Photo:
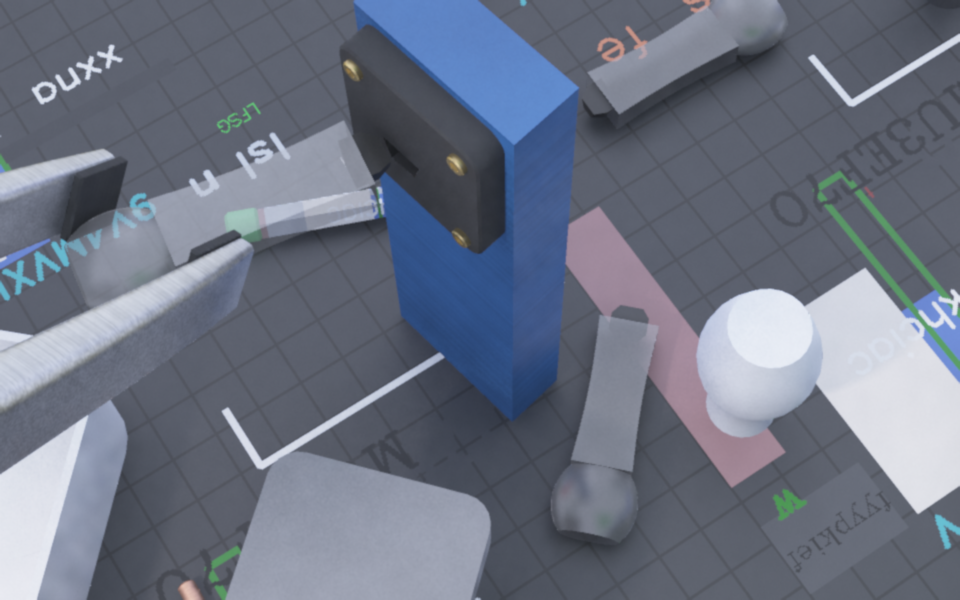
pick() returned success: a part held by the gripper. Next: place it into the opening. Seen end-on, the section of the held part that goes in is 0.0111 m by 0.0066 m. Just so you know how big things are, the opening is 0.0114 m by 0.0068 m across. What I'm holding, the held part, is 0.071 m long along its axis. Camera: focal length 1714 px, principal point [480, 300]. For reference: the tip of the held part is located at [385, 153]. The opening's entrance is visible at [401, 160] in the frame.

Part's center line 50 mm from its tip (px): [169, 242]
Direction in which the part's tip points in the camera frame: [0.91, -0.39, 0.14]
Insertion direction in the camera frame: [0.71, -0.65, 0.26]
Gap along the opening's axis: 3.8 mm
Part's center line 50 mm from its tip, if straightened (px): [211, 303]
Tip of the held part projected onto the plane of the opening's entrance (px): [398, 142]
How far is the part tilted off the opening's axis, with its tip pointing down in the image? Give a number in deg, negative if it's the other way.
18
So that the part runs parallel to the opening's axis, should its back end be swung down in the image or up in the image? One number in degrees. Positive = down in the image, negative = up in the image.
18
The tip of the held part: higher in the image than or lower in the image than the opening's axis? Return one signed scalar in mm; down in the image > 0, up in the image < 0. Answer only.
-3.4
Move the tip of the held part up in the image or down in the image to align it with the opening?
Down
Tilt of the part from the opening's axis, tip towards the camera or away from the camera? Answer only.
Towards
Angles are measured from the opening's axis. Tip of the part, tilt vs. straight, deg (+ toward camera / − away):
8°
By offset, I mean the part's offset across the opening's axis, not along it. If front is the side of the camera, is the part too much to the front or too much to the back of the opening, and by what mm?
Too much to the front, 6.8 mm.
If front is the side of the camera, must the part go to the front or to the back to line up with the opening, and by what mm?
To the back, 6.8 mm.
